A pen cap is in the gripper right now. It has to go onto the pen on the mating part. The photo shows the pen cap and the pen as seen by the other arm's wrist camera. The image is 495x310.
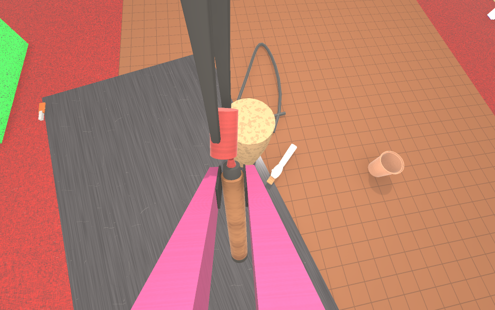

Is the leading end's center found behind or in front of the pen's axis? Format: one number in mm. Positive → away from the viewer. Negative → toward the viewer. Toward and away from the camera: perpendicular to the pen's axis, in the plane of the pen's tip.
1.7

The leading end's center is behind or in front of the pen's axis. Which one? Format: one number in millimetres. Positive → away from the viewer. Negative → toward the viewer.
1.7

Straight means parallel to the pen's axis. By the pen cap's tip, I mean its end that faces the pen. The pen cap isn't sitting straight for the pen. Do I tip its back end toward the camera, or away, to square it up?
Toward

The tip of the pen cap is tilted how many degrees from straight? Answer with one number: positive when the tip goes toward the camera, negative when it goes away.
+13.6°

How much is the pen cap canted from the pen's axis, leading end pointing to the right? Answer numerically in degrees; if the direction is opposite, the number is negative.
-6.0

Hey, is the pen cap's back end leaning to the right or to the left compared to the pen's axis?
Right

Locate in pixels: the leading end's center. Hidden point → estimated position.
(223, 155)

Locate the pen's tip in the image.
(230, 158)

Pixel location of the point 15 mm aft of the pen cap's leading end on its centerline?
(223, 132)

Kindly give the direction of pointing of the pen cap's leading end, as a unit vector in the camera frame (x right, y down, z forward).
[-0.04, 0.94, 0.33]

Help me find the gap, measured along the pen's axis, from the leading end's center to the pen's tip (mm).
2.3 mm

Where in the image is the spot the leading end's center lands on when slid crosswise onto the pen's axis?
(230, 155)

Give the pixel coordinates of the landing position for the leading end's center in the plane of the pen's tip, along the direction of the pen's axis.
(224, 157)

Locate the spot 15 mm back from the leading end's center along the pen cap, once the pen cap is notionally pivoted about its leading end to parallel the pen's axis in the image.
(221, 134)
